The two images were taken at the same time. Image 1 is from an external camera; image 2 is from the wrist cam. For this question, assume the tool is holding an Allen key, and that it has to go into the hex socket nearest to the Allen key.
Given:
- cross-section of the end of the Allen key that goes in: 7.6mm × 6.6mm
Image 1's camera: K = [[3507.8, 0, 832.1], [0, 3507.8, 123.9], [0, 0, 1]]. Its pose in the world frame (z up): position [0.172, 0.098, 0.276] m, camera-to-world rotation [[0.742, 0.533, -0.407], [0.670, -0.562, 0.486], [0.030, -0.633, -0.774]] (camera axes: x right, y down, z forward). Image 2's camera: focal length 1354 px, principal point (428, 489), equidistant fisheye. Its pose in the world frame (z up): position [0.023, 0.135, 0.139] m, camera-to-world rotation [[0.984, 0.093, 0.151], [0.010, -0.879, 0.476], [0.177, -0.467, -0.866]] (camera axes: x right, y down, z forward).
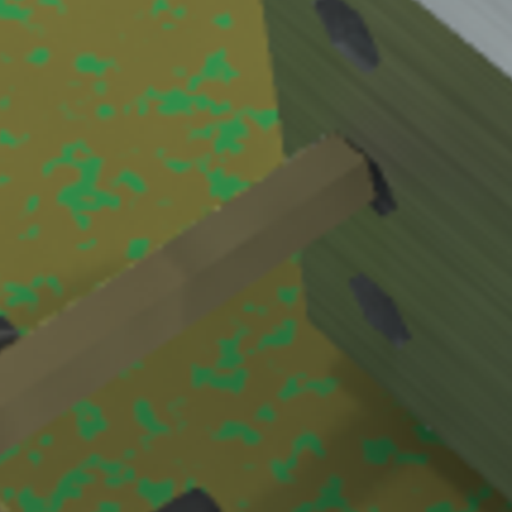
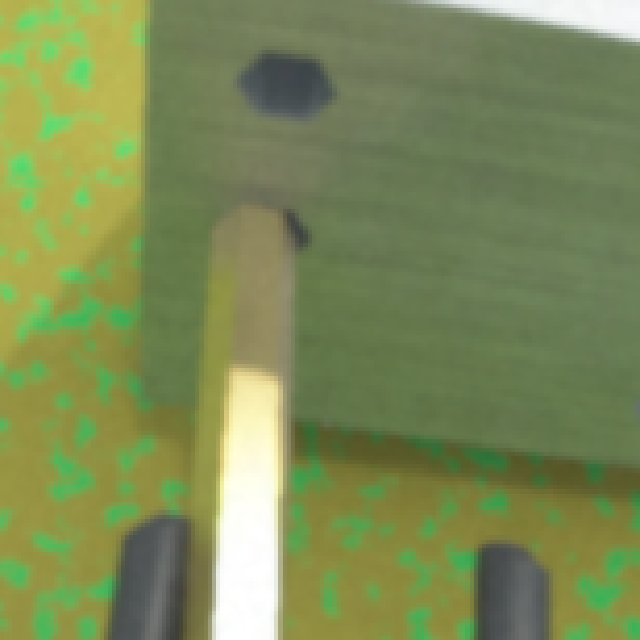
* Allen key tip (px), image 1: (348, 167)
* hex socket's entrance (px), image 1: (364, 177)
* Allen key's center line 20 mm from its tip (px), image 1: (171, 287)
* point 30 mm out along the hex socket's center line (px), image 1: (79, 381)
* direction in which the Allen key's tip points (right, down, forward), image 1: [0.63, -0.48, 0.61]
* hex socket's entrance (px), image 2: (267, 233)
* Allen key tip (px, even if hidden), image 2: (254, 231)
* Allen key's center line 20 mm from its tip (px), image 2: (245, 400)
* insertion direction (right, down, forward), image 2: [0.05, -0.87, 0.48]
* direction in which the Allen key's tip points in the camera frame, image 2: [-0.05, -0.80, 0.60]
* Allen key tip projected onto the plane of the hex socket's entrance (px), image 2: (255, 225)
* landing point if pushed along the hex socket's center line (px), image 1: (354, 163)
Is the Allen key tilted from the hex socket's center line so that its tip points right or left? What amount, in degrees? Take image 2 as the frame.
left, 4°
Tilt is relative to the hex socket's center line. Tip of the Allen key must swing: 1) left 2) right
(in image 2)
2
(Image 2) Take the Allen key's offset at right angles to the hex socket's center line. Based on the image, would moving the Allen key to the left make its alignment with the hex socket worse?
Yes
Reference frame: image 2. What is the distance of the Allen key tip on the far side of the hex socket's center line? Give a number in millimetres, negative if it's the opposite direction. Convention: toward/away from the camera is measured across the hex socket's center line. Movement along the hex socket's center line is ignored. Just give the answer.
-0.9
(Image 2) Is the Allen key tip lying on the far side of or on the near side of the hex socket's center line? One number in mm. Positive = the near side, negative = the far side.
0.9
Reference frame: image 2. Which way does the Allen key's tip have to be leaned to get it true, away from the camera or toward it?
Toward
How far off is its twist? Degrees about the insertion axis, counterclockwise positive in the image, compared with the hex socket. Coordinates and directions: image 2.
-8
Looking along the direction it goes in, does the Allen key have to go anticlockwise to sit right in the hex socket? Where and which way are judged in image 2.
Yes
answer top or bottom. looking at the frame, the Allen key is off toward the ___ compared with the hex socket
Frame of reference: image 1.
top
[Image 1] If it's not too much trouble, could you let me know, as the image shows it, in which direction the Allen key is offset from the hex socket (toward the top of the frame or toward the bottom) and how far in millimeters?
Toward the top of the frame, 1.4 mm
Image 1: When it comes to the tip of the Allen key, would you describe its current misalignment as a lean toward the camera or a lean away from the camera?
Away
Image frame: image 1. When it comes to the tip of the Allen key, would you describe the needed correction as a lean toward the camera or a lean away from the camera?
Toward
